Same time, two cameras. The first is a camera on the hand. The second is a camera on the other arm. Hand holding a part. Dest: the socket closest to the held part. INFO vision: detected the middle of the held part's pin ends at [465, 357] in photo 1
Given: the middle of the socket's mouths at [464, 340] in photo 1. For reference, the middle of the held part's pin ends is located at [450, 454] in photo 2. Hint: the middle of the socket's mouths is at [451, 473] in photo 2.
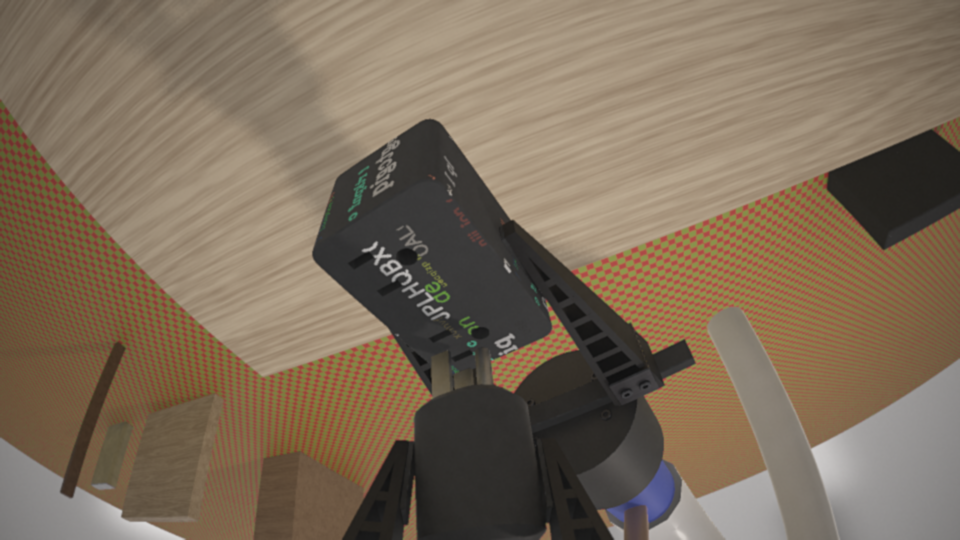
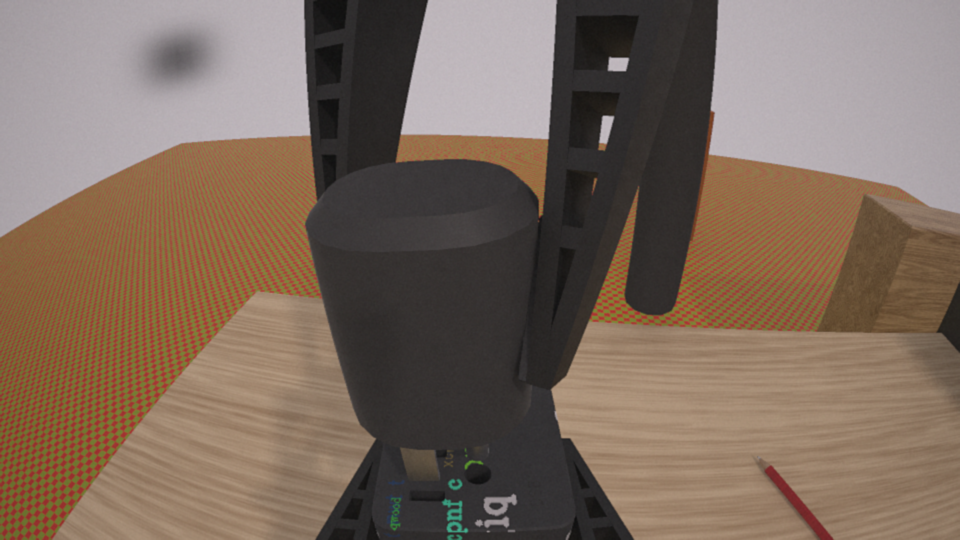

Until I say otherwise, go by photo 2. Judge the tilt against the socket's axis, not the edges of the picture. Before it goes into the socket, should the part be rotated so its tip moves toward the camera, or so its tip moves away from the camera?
It should be rotated so its tip moves toward the camera.
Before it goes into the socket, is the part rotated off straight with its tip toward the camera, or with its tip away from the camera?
It's rotated with its tip away from the camera.
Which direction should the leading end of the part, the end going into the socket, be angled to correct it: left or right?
left
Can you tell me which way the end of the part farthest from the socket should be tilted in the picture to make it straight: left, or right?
Right
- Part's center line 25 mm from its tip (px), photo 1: [471, 429]
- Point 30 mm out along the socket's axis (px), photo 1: [471, 420]
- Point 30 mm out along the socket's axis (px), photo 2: [446, 373]
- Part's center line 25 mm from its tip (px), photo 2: [439, 371]
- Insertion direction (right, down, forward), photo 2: [-0.01, 0.90, 0.44]
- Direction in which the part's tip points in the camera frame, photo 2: [0.03, 0.87, 0.50]
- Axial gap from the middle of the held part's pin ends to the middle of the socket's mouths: 6.9 mm
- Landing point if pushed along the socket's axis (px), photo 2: [451, 473]
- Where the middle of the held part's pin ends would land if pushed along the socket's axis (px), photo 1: [464, 340]
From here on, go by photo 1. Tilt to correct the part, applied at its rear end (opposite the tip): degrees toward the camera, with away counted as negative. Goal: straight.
5°
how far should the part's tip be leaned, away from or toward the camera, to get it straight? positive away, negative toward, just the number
+5°
